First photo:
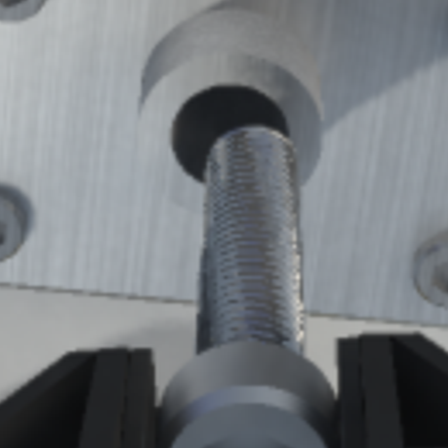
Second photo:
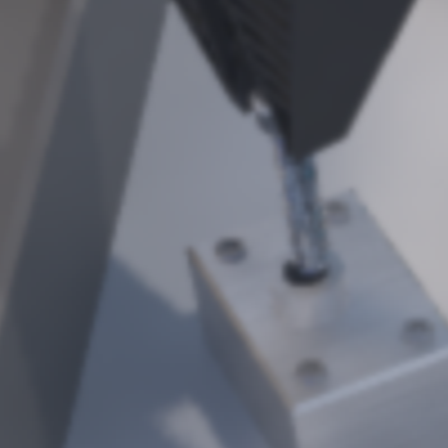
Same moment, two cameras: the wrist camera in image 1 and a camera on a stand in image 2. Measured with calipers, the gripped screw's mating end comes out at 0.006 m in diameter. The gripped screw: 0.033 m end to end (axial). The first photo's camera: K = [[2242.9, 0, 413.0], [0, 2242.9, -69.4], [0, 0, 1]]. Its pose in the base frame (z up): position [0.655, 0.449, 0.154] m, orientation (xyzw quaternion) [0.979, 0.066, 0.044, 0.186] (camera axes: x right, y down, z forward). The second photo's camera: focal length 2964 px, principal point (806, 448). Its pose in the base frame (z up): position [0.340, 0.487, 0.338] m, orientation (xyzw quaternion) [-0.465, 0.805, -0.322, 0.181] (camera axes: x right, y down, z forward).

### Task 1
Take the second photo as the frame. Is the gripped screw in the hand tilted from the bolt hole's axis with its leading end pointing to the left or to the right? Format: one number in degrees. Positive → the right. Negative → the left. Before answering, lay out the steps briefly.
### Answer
Leading end at (311, 259)
10 mm back along its center line: (303, 210)
If it were straight, that would be at (304, 210)
The difference has a component of 0.5 px to the left
At about 6.76 px/mm, that's 0.5 / 6.76 = 0.1 mm
Its back end leans asin(0.1 / 10) = 1° that way, so its leading end points to the right
Answer: +1
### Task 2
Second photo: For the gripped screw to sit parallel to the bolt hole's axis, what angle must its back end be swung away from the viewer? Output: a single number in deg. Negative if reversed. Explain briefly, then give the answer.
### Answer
If it were straight, the gripped screw would be seen about 48° from end-on
It's seen about 47° from end-on
Its back end leans 48 - 47 = 1° toward the viewer, so its leading end points away from the viewer
Answer: +1
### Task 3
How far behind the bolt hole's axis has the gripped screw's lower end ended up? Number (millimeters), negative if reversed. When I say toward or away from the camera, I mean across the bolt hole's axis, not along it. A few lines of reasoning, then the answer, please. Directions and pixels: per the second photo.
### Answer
The second photo: leading end at (311, 259), bolt hole at (305, 270)
The first photo: leading end at (253, 165), bolt hole at (229, 137)
Let g be the gap along the axis, d the offset away from the second photo's camera, and s the offset to the right in the second photo
s ≈ 1.2 mm
In the second photo it looks 1.6 mm out along the axis: 0.74 g + 0.68 d = 1.6
In the first photo it looks 1.5 mm across the axis (right is positive): 0.92 d - 0.39 s = 1.5
Solving: g = 0.2 mm, d = 2.1 mm
Answer: +2.1
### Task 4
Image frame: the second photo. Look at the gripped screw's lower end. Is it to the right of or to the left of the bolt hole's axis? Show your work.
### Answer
Leading end at (311, 259), bolt hole at (305, 270)
Gap along the axis ≈ 0.2 mm
Pushed straight in, it lands at (311, 260)
Its miss has a component of 7.7 px to the right
Scale that way ≈ 6.66 px/mm
Offset = 7.7 / 6.66 = 1.2 mm
Answer: right
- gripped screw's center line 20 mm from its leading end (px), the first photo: (250, 333)
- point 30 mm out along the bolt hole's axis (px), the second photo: (281, 118)
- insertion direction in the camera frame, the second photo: [-0.01, 0.69, 0.73]
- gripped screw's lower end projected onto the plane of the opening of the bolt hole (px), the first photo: (253, 164)
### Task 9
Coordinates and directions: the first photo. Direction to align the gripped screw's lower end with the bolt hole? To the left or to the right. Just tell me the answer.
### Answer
left
